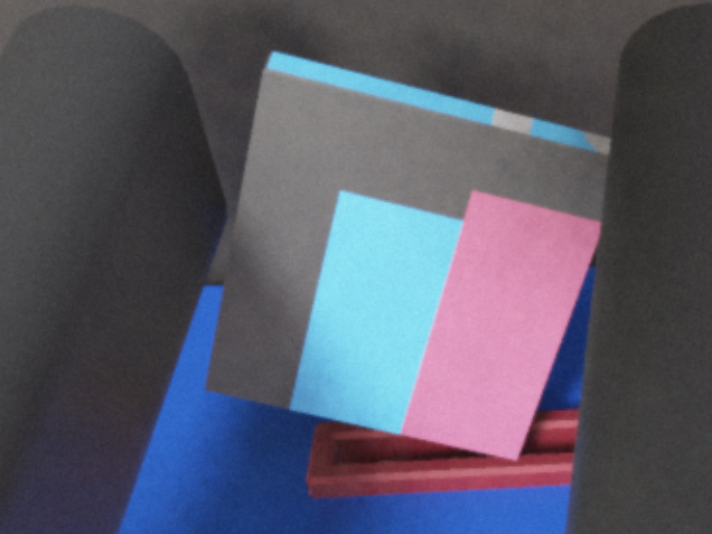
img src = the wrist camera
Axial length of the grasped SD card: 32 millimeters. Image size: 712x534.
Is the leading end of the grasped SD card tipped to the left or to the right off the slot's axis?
left
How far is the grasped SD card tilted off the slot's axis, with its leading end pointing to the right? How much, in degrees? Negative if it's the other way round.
-19
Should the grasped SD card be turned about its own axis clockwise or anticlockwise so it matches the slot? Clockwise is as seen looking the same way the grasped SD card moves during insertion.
anticlockwise
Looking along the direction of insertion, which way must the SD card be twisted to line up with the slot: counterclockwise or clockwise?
counterclockwise
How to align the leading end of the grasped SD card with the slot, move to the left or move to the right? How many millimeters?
9 mm right
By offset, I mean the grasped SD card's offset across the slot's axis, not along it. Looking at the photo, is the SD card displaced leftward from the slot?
Yes
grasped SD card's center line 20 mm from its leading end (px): (415, 234)
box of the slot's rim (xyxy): [331, 420, 645, 461]
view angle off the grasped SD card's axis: 40°
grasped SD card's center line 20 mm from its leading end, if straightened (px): (318, 228)
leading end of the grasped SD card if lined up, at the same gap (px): (483, 407)
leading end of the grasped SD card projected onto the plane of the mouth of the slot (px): (373, 450)
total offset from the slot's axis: 9 mm
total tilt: 19°
